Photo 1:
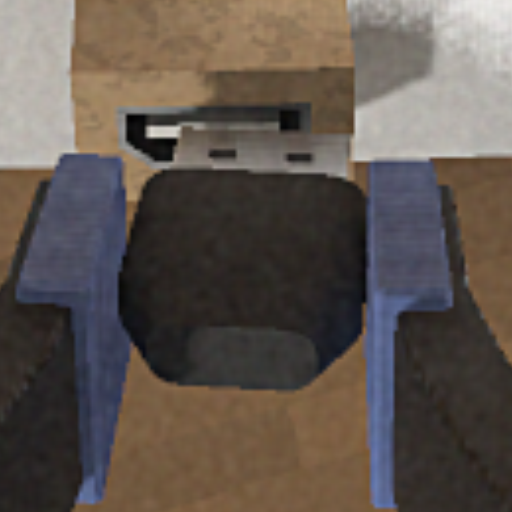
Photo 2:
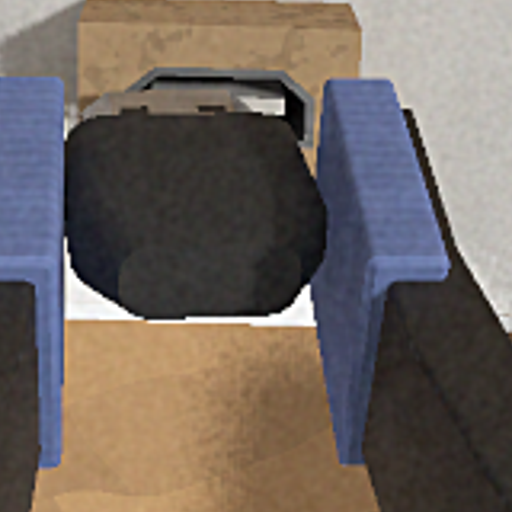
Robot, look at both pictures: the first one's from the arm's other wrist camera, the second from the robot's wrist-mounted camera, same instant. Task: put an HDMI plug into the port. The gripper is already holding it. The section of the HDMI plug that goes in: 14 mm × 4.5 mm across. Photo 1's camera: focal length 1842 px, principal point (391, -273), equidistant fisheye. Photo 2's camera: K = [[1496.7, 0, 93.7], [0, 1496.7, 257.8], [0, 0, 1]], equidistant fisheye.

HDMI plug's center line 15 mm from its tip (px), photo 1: (248, 255)
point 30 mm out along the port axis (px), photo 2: (221, 232)
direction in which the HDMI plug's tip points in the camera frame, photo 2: [-0.06, -0.48, 0.87]
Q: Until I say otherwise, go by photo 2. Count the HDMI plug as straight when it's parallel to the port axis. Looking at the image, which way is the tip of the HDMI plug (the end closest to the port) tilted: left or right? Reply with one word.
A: left
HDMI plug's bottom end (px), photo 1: (265, 152)
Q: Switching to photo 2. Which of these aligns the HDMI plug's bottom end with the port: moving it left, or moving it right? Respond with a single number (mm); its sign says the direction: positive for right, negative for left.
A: +4.2
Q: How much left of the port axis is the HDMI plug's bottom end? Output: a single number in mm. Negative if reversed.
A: +4.2
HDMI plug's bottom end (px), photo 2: (166, 114)
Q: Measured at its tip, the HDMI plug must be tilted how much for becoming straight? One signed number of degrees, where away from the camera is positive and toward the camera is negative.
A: +8°
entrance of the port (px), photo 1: (214, 136)
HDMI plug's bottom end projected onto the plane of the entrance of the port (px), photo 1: (264, 134)
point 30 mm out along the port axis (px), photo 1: (223, 396)
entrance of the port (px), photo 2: (217, 107)
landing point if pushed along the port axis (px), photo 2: (167, 106)
